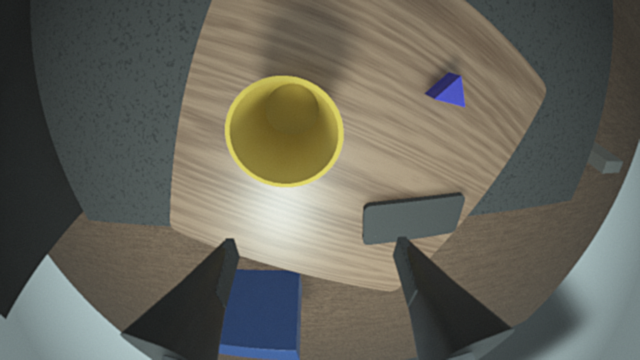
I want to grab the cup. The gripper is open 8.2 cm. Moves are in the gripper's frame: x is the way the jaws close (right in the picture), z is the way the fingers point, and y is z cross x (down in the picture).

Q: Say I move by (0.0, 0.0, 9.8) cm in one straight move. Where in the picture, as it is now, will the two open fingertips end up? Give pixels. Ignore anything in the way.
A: (267, 161) and (363, 161)

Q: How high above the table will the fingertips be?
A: 5.7 cm

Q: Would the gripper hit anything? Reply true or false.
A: true
